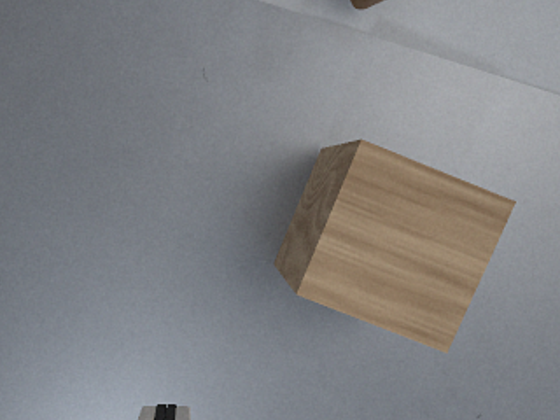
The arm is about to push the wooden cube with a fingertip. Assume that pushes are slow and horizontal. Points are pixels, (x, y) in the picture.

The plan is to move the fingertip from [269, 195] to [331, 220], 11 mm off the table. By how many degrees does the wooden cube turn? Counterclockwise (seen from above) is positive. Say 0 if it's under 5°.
0
